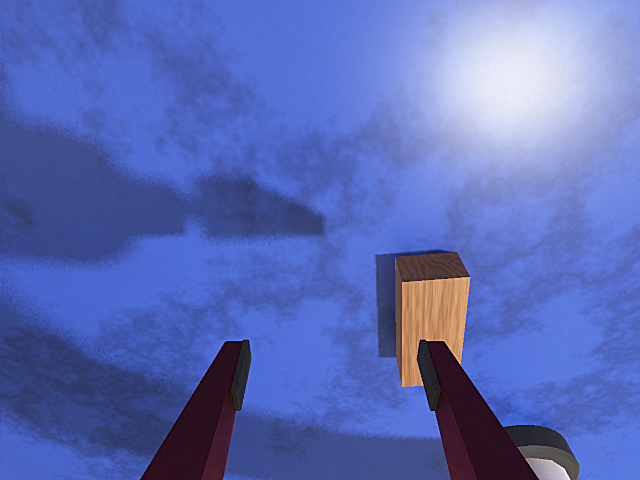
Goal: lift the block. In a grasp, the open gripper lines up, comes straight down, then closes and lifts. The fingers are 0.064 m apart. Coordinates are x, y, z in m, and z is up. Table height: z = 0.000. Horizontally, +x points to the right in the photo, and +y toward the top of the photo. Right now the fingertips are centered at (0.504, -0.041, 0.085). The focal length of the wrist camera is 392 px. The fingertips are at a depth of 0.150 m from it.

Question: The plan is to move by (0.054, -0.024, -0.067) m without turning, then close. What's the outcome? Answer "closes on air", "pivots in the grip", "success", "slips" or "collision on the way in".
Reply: success

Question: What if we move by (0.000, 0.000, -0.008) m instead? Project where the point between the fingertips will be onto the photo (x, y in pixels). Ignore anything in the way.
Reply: (333, 333)

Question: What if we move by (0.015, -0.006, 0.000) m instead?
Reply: (372, 360)

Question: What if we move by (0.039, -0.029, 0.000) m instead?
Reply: (426, 398)

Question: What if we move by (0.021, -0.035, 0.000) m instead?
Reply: (381, 407)
